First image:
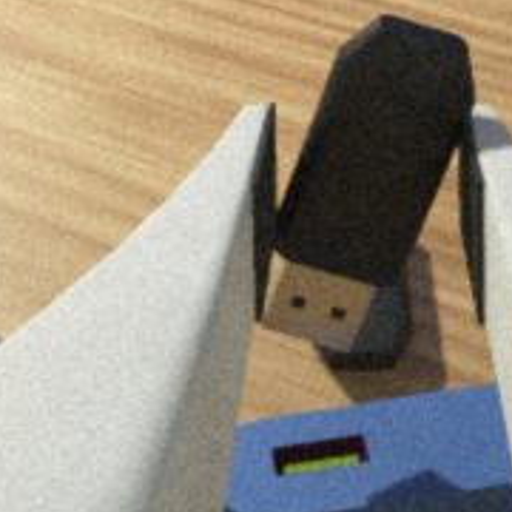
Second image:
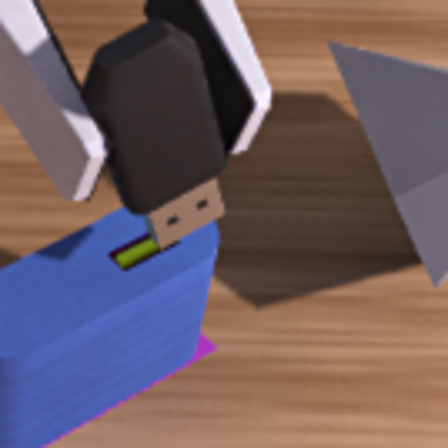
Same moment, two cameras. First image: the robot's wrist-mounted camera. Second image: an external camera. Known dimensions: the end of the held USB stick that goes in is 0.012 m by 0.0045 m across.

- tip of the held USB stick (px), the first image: [305, 329]
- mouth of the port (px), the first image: [320, 454]
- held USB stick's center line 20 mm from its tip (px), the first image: [353, 208]
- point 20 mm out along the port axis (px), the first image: [313, 332]
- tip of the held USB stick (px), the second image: [186, 222]
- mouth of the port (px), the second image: [143, 248]
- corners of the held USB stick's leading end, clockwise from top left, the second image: [146, 230], [212, 194], [226, 214], [160, 250]
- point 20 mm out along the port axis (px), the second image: [158, 162]
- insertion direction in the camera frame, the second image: [-0.03, 0.75, 0.66]
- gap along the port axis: 13 mm
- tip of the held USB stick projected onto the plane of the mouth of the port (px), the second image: [175, 279]
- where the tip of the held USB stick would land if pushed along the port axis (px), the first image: [309, 408]
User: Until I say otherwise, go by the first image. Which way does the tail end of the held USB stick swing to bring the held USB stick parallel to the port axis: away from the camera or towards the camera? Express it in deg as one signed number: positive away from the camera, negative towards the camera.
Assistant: 0
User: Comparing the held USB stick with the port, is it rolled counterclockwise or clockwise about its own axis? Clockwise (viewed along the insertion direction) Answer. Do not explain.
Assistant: clockwise
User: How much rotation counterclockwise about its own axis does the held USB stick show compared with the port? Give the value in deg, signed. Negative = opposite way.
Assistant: -12
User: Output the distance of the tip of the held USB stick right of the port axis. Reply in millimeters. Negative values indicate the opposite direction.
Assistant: -1
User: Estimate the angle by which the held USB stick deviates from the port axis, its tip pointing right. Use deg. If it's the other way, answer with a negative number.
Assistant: -20
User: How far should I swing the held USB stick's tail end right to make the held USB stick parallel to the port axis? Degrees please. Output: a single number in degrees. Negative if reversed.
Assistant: -20
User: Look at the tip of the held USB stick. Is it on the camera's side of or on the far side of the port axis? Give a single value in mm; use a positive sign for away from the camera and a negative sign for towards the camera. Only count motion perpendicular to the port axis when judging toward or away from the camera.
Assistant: 8
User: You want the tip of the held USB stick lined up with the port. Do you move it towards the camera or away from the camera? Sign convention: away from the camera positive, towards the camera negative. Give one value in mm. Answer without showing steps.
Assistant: -8
